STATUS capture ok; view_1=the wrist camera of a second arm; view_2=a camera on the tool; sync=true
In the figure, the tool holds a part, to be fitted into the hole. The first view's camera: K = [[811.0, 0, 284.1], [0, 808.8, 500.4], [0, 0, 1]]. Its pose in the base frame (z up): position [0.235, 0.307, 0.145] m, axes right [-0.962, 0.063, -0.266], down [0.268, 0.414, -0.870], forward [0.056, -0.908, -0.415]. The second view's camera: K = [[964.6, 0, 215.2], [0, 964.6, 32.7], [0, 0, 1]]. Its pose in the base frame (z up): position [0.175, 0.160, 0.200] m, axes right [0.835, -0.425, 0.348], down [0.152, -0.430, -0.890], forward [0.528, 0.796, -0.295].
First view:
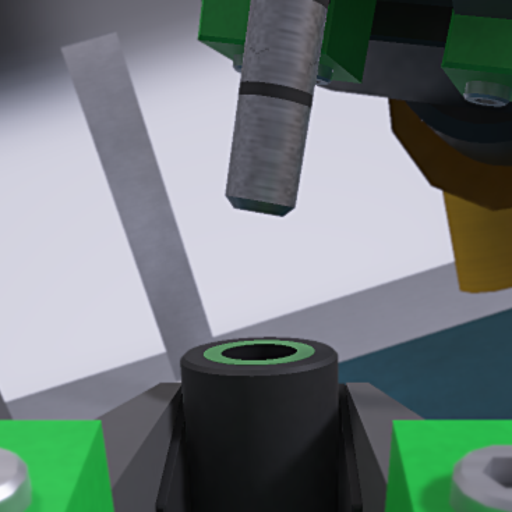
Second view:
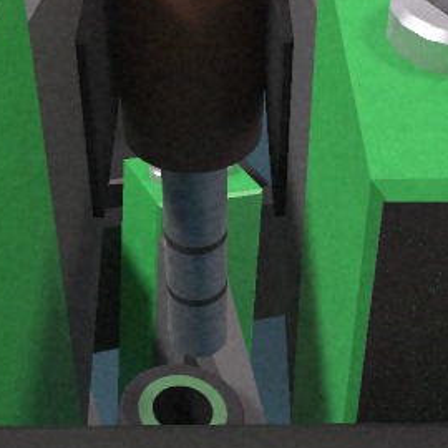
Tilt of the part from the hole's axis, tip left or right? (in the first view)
Left

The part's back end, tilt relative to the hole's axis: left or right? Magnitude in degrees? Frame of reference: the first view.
Right, 11°

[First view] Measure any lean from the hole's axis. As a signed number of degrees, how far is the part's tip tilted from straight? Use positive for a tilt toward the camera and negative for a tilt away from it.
+4°

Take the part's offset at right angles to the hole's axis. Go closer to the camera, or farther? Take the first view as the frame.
Closer.
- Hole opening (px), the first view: (259, 352)
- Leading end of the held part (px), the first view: (258, 212)
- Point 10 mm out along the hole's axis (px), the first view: (254, 240)
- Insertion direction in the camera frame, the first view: [0.03, 0.92, 0.39]
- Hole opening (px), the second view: (182, 409)
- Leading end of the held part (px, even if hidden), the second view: (198, 339)
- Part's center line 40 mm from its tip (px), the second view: (191, 36)
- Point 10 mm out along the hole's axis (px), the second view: (194, 345)
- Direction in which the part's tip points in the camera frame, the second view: [0.01, 0.83, 0.56]
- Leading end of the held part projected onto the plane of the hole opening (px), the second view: (183, 418)
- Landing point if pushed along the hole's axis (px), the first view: (263, 349)

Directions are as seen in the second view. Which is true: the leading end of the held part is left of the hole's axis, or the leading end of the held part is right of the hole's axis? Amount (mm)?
0 mm
